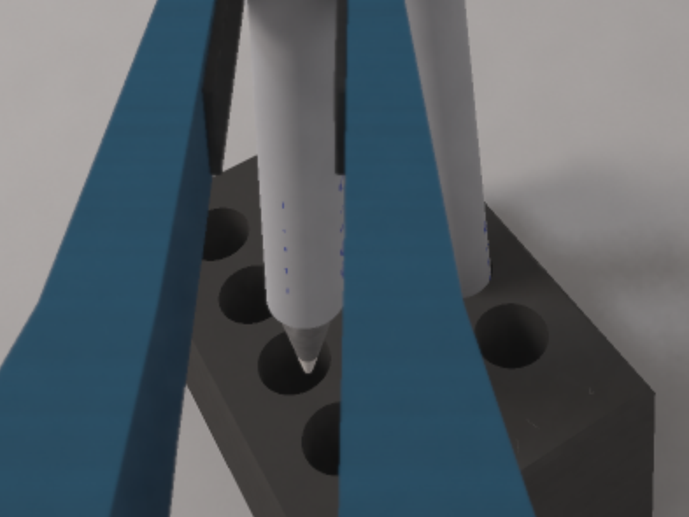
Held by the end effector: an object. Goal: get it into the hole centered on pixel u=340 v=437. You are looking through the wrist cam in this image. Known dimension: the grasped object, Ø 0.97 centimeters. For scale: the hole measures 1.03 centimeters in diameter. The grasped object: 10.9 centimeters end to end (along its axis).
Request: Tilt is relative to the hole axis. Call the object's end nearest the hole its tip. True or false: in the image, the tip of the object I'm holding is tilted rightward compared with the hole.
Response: False
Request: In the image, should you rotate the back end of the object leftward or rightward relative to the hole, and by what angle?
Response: Leftward, 7°
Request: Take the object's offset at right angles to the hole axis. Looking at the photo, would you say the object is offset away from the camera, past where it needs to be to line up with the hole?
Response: Yes
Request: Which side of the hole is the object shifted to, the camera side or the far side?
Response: The far side, 5.7 mm.
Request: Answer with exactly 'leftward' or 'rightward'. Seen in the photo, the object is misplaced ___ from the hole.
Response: leftward
